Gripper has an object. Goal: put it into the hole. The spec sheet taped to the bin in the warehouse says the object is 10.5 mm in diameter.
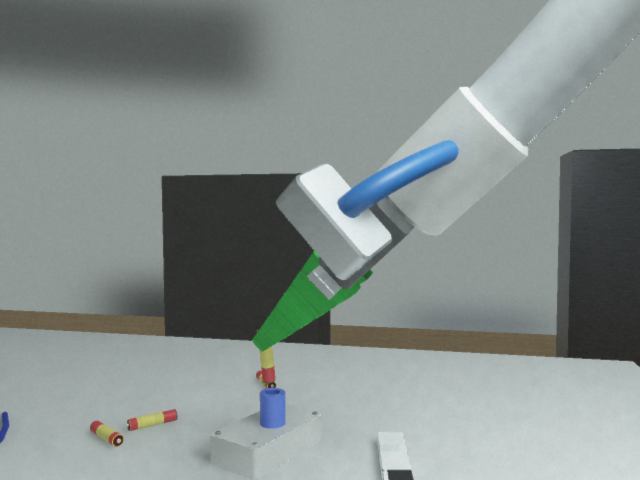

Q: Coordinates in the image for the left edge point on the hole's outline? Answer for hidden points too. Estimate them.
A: [265, 392]
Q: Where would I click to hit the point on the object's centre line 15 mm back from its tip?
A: [267, 363]
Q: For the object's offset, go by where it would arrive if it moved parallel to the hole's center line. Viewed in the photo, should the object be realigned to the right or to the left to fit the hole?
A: Right
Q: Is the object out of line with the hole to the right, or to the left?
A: left
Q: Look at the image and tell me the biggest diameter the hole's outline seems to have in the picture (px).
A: 15
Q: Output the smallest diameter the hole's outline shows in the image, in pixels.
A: 5
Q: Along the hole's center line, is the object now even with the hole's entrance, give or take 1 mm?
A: No
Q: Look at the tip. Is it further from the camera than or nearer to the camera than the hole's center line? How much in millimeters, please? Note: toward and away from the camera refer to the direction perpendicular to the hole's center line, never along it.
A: Hard to tell from this view: probably between 14.0 mm nearer and 3.0 mm nearer. A closer look or another angle would help.
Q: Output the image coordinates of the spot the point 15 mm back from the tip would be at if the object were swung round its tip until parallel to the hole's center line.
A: [268, 362]
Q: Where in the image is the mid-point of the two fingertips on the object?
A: [262, 341]
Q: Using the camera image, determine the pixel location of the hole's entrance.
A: [272, 391]
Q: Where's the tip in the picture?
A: [269, 380]
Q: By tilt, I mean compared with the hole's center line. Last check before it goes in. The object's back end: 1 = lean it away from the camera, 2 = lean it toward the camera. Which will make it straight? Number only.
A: 1
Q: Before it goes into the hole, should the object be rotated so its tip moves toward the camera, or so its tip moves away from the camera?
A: It should be rotated so its tip moves toward the camera.
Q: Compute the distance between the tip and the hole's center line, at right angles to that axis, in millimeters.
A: 7.0
